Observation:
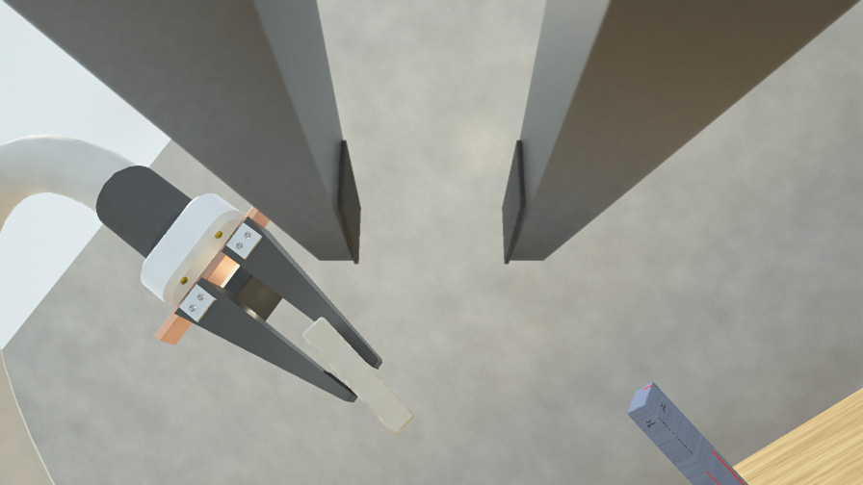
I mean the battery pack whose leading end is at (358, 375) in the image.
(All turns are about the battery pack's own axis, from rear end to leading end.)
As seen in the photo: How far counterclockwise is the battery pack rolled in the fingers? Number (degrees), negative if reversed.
-11
